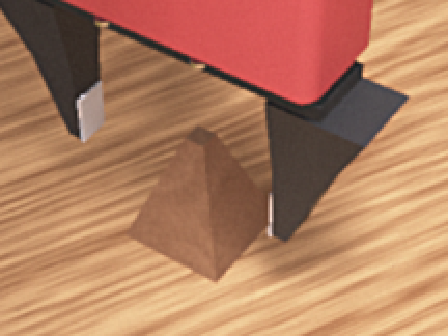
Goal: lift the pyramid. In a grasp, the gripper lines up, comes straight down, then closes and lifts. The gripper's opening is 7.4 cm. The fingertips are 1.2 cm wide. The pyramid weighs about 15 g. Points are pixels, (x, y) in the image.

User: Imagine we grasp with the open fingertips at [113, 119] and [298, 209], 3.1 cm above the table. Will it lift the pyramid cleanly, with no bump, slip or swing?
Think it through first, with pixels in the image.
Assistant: Way in: clear.
The fingers overlap it by 1.0 cm from their tips.
Width at the pads: 1.4 cm
Once gripped, the pads press on it about 20° from head-on.
Weight: about 15 g
Center of mass: [201, 198], 0.1 cm horizontally from the middle of where it's gripped
The pads can hold that.
Answer: Yes
